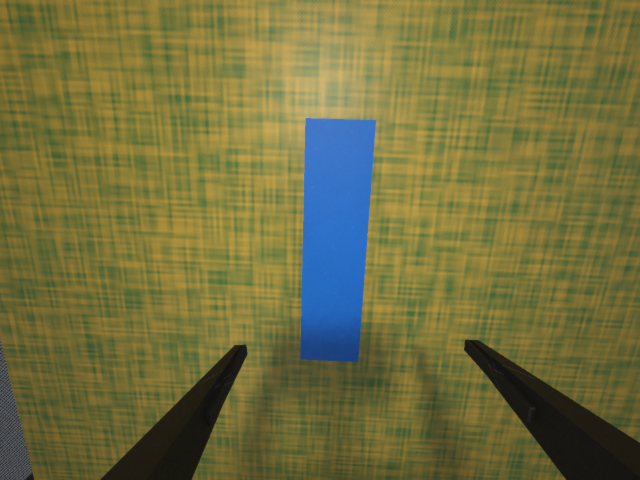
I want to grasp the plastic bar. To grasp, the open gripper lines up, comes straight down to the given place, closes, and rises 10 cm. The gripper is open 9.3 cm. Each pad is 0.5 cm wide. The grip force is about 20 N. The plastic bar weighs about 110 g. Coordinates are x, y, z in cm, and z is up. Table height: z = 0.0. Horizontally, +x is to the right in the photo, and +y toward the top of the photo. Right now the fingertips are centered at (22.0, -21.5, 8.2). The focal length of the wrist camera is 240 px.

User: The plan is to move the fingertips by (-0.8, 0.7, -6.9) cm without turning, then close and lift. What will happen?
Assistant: It's held firmly, and lifts cleanly.

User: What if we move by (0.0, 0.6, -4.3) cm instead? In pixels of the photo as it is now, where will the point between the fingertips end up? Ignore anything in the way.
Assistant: (346, 292)

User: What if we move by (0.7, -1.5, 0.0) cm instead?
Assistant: (369, 376)

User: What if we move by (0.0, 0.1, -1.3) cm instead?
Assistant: (350, 328)

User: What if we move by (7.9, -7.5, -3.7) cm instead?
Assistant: (469, 417)
